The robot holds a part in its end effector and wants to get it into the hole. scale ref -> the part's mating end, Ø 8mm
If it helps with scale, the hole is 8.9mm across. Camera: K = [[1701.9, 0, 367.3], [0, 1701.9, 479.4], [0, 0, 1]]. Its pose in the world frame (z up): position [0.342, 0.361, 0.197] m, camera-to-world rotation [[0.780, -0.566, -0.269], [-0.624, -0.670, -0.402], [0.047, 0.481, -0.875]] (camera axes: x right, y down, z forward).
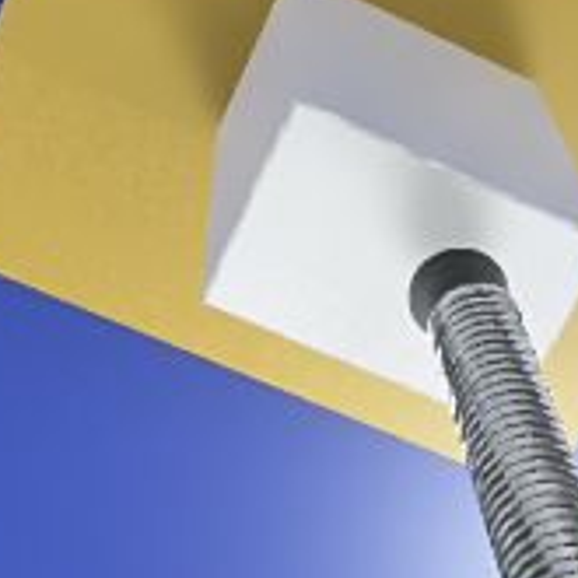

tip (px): (473, 320)
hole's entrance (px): (458, 295)
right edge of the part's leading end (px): (517, 307)
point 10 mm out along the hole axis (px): (470, 342)
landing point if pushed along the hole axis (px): (465, 289)
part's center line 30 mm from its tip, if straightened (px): (517, 495)
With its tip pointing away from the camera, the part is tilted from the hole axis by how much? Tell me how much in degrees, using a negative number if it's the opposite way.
-10
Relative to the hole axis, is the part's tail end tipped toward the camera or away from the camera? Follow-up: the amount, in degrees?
away, 10°
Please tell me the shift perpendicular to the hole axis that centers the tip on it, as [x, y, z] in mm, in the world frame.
[-0.8, -0.1, 0.0]
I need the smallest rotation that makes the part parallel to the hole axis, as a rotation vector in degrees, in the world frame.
[-10, 2, 0]
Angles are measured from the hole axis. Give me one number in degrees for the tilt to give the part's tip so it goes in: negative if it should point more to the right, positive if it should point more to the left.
-2°
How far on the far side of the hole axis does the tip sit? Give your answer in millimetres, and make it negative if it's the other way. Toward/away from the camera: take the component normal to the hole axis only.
-0.4
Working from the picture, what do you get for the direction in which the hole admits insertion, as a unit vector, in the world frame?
[0.00, 0.00, -1.00]
